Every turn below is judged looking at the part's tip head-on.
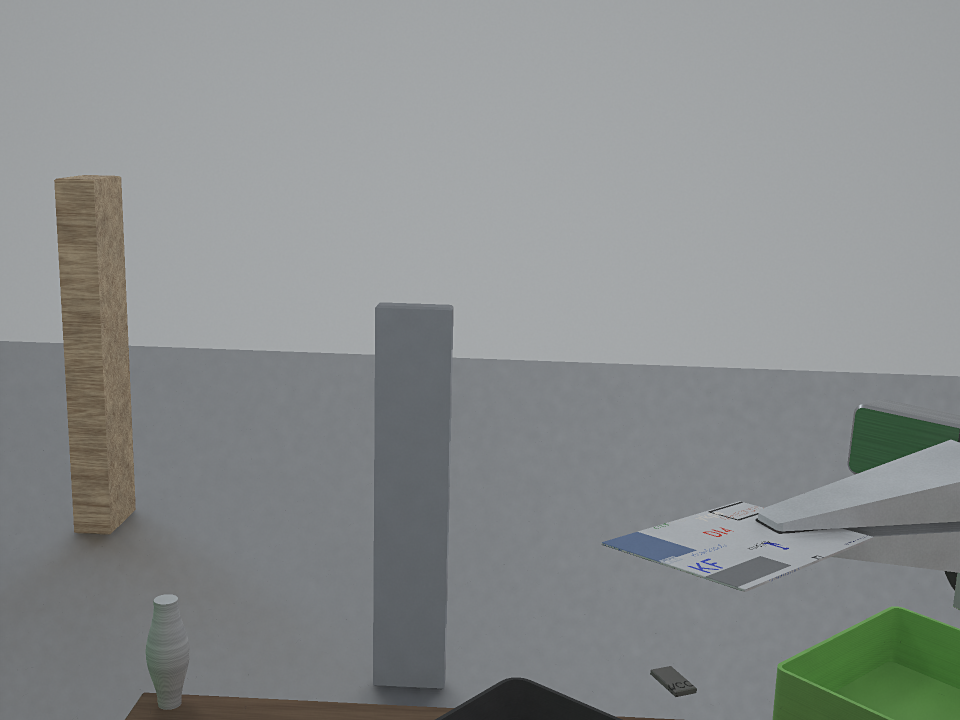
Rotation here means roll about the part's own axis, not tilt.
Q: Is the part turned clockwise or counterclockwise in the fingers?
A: Counterclockwise
